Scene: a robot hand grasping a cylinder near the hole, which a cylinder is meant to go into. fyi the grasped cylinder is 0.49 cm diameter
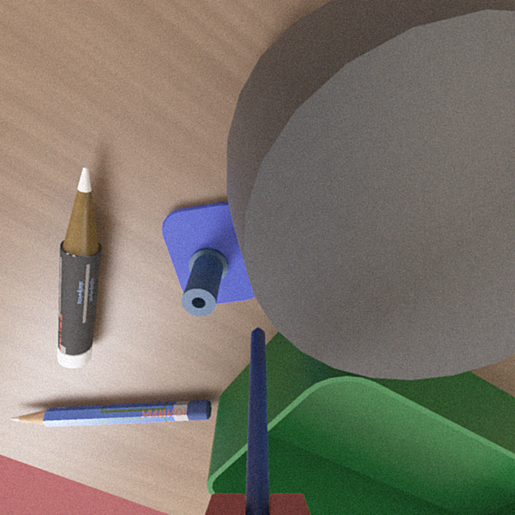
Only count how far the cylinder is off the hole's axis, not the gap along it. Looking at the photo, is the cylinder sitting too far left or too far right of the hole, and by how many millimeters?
Too far right, 22 mm

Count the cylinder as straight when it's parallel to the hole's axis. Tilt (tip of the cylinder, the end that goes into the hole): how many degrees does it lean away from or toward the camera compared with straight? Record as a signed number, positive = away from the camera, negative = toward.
3.4°

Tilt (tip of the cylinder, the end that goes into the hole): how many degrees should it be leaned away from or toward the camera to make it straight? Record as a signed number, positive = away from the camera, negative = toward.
-3.4°

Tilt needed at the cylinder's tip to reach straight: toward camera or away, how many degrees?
Toward, 3.4°
